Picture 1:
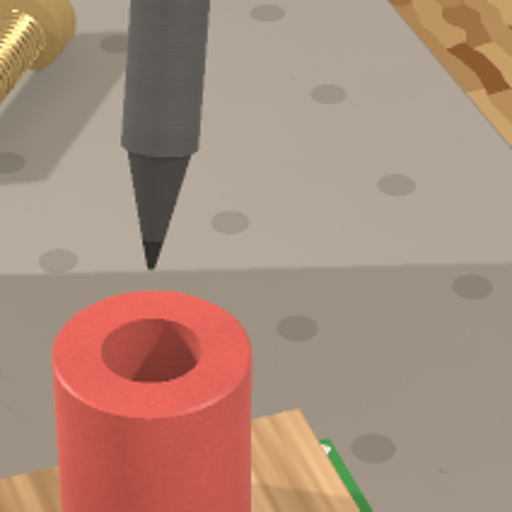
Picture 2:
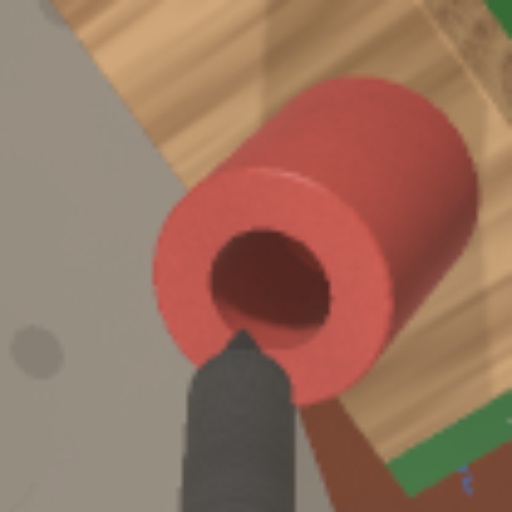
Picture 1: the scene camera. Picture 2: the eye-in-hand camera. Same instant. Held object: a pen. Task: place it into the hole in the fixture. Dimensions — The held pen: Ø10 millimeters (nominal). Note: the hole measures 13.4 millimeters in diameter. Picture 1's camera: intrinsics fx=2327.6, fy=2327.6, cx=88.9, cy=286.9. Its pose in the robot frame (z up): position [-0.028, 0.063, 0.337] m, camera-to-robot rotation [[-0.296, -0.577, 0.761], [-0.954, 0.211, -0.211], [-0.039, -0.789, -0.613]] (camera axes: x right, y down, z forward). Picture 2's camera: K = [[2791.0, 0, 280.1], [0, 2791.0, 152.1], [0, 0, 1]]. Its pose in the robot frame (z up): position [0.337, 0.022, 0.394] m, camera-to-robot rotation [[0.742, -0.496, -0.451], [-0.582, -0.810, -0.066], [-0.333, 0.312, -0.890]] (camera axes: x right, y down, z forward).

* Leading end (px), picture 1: [150, 268]
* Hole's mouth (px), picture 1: [151, 350]
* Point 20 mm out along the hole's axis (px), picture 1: [147, 228]
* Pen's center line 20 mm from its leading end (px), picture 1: [161, 118]
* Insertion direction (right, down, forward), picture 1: [0.04, 0.79, 0.61]
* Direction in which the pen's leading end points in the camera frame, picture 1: [-0.06, 0.94, 0.33]
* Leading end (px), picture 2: [242, 333]
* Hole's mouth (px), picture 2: [269, 290]
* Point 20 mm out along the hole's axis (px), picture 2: [200, 363]
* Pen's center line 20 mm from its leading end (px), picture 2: [240, 412]
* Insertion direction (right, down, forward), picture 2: [0.33, -0.31, 0.89]
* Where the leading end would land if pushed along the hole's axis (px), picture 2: [284, 289]
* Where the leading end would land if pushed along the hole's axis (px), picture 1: [153, 342]
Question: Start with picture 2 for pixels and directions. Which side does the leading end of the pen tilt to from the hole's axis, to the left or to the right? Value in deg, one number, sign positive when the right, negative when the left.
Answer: -19.6
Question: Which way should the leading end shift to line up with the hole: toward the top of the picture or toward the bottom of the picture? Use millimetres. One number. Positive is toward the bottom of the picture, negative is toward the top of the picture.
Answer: +0.3
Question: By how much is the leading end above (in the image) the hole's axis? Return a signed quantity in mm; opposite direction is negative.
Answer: +0.3
